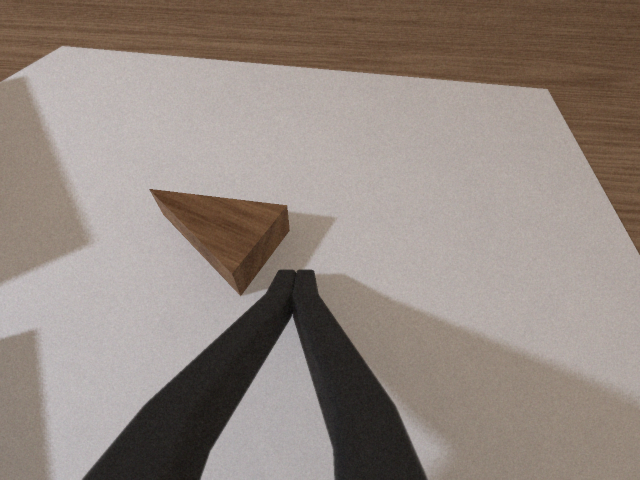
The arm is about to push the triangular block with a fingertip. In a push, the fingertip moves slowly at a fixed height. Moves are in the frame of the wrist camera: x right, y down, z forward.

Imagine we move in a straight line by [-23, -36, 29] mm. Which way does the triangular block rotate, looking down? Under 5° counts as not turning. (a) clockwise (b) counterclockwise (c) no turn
b
